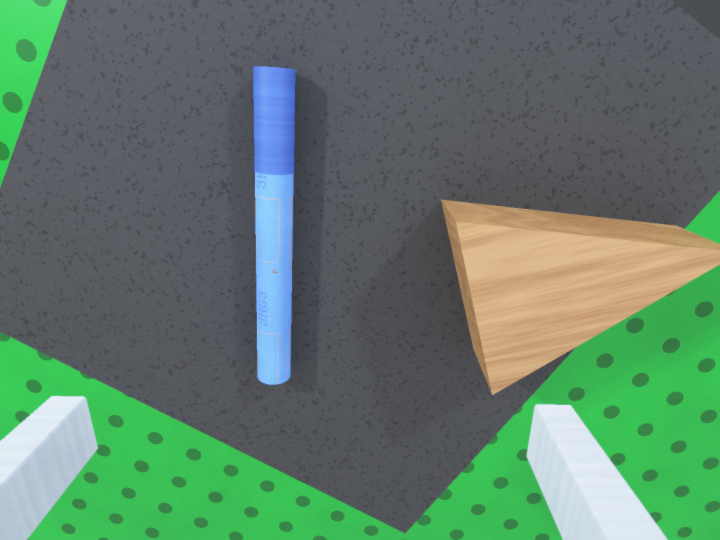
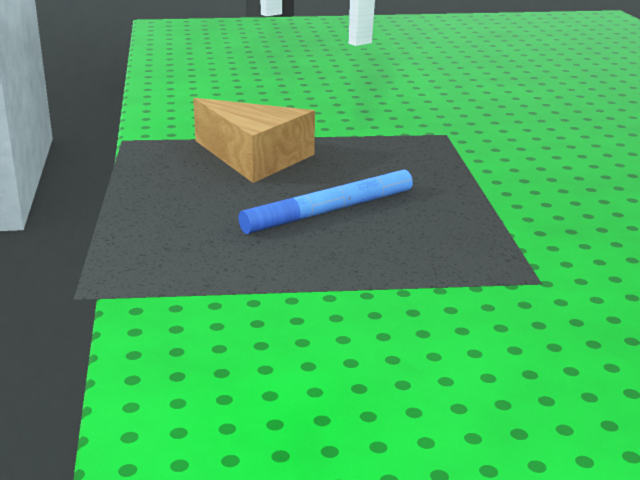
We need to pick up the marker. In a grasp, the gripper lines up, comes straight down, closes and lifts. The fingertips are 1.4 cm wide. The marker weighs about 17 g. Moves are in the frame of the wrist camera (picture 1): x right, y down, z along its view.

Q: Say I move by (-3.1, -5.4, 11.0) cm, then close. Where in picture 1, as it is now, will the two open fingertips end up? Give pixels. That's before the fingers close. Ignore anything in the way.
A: (164, 221) and (371, 223)

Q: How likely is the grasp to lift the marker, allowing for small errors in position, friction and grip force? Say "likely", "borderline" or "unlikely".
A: likely
